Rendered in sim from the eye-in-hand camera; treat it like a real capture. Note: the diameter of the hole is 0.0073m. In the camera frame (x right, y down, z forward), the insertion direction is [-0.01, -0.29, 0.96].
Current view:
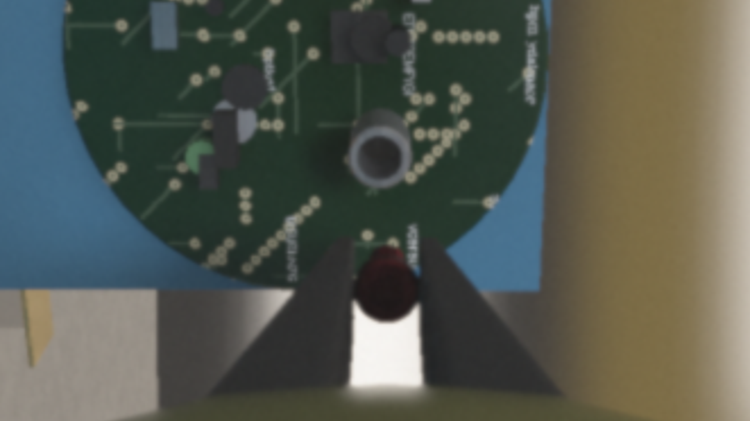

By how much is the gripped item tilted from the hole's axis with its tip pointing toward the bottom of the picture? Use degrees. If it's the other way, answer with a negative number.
8.3
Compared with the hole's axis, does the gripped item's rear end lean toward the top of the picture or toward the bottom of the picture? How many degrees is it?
8.3° up
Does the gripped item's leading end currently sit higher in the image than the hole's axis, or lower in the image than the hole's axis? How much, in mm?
16.5 mm lower
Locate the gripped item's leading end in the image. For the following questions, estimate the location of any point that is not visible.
(386, 262)
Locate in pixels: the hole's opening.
(379, 158)
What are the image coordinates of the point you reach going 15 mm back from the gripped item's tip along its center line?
(386, 278)
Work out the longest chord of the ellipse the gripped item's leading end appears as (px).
36
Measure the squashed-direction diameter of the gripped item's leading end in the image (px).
35
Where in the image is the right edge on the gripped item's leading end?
(404, 262)
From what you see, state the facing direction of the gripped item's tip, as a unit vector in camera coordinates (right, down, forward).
[-0.01, -0.15, 0.99]
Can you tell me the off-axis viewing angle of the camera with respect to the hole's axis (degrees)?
12.5
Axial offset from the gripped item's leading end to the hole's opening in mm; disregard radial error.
Can't tell exactly when looking along the axis: probably 0 to 8 mm. A side view would settle it.
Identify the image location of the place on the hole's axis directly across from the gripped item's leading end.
(379, 161)
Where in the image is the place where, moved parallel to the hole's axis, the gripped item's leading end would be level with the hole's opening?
(386, 257)
